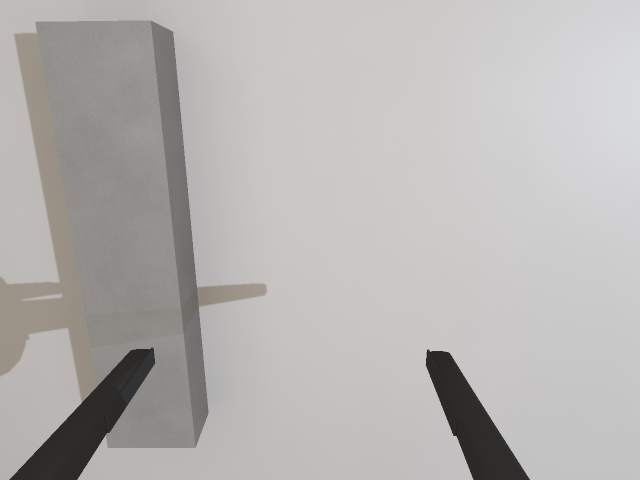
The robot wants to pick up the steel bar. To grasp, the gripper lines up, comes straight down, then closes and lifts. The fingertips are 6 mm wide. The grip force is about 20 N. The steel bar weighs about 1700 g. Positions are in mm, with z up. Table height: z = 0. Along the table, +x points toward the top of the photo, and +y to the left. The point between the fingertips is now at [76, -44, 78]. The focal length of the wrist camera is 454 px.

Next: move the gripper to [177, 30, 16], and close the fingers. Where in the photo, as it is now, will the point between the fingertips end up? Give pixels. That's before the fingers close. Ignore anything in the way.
[109, 47]

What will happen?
It swings in the fingers, since they grip too far from its center of mass.

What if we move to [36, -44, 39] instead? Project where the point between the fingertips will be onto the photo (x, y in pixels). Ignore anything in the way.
[298, 390]

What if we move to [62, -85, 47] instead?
[398, 347]

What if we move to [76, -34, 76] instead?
[261, 352]

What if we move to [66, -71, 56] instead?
[366, 349]
